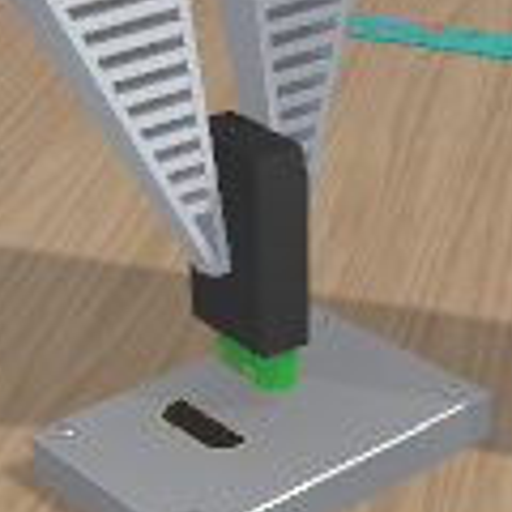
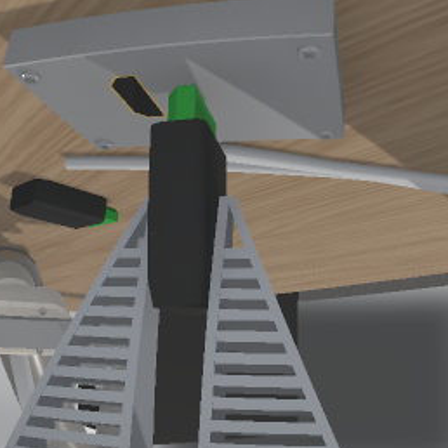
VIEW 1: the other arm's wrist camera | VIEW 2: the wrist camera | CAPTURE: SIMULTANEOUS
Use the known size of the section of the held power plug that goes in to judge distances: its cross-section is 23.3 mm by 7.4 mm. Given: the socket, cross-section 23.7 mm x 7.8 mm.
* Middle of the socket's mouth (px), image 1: [199, 426]
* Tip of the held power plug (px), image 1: [251, 369]
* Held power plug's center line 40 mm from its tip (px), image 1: [245, 184]
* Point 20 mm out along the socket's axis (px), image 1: [189, 339]
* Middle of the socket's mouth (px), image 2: [136, 98]
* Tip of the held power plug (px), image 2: [192, 106]
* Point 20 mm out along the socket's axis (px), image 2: [127, 169]
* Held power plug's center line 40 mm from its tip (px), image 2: [191, 267]
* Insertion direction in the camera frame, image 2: [0.00, -0.98, 0.22]
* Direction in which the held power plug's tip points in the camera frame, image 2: [-0.06, -0.98, 0.20]
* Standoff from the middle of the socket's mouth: 5.3 mm
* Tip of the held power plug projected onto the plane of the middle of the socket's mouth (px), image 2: [194, 87]
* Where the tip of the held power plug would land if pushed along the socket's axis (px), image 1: [253, 390]
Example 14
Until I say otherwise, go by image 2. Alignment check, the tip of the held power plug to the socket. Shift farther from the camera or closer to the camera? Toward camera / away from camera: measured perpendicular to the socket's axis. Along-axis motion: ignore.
Farther
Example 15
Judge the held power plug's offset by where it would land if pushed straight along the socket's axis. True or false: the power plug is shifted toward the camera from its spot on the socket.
True
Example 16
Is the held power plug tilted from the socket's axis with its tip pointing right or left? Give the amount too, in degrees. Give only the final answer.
Left, 4°
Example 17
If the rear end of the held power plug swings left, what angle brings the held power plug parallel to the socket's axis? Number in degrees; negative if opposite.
4
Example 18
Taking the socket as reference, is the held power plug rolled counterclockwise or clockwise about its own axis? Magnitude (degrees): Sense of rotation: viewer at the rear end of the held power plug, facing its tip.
Clockwise, 3°
